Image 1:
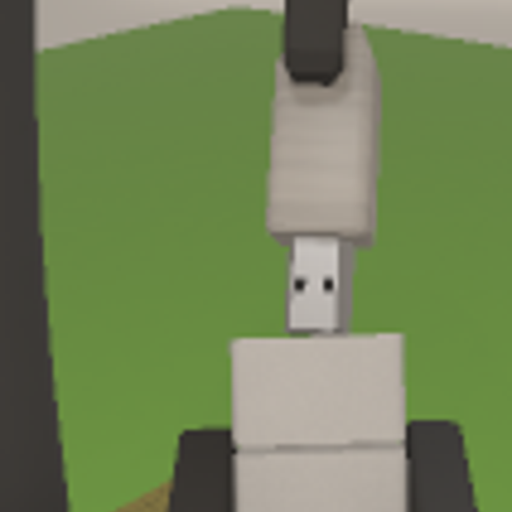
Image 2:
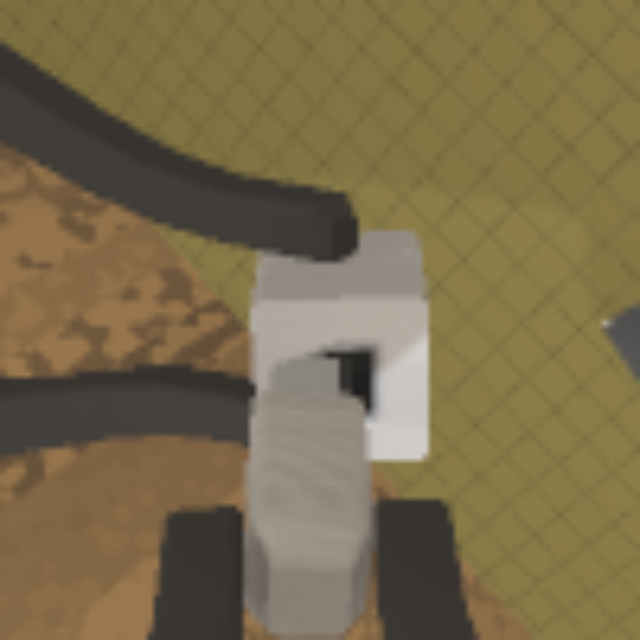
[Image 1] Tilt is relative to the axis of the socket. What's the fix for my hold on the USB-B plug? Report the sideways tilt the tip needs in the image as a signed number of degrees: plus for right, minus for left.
5°
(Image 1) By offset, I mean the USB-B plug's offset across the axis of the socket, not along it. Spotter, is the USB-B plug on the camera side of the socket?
Yes
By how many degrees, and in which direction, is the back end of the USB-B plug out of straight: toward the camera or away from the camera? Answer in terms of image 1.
2°, away from the camera
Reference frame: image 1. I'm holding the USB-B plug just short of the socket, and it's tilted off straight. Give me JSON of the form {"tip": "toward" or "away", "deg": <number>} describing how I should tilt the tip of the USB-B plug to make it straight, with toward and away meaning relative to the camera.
{"tip": "away", "deg": 2}
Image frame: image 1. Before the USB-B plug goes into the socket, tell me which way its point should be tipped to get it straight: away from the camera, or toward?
Away
